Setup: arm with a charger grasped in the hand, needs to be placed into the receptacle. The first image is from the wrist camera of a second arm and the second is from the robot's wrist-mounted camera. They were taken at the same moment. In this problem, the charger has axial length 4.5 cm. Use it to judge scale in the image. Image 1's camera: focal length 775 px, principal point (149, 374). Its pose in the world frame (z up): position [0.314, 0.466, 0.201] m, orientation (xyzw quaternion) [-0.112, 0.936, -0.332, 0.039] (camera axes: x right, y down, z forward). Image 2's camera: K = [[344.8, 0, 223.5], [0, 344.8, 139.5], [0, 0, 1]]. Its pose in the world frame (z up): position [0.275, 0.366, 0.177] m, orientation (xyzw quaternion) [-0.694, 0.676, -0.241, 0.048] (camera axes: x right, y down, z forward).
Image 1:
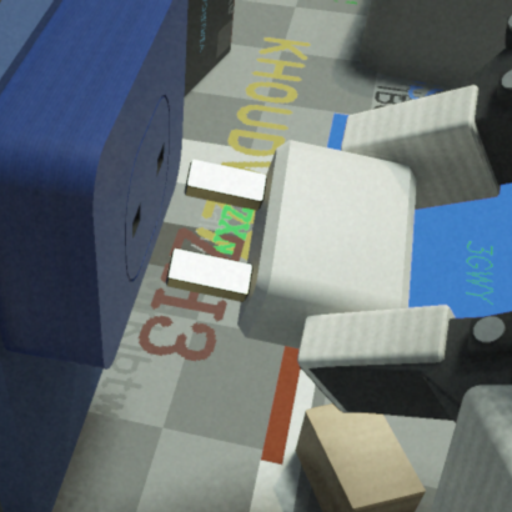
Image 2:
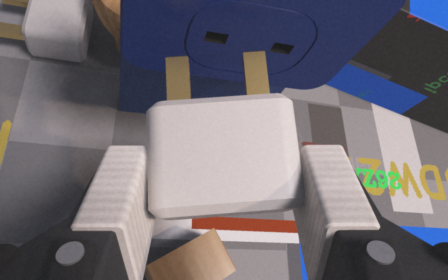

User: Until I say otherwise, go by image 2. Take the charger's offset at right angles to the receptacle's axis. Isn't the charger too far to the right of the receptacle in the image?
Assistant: No
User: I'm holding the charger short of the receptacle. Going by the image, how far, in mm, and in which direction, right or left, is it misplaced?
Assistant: 10.6 mm, left
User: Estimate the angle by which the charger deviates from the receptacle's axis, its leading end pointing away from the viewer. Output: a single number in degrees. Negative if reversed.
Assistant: -9.2
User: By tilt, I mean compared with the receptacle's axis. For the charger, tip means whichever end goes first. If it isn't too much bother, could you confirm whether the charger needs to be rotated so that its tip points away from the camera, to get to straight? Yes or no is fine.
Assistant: Yes
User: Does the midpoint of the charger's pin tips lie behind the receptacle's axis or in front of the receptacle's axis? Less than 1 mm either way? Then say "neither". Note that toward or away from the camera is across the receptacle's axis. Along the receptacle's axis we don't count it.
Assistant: in front
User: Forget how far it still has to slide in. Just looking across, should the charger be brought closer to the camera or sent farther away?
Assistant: farther away
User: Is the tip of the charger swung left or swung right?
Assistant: It's swung left.
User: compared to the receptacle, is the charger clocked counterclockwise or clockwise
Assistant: counterclockwise
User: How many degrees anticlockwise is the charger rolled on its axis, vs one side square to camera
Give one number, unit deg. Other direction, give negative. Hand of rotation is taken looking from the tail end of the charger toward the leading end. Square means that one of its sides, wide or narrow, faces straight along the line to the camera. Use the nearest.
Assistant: -0.9
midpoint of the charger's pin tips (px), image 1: (178, 221)
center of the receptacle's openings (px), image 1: (149, 189)
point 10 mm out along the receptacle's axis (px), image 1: (194, 195)
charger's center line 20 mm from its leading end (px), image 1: (273, 241)
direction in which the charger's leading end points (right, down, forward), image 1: [-0.98, -0.20, -0.02]
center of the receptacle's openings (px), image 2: (249, 43)
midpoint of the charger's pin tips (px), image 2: (215, 56)
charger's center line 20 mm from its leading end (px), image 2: (220, 121)
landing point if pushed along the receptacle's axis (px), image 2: (214, 31)
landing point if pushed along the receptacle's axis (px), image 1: (135, 214)
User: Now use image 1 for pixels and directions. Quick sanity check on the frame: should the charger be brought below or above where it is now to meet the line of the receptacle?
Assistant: Above
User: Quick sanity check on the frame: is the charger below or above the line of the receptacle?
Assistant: Below
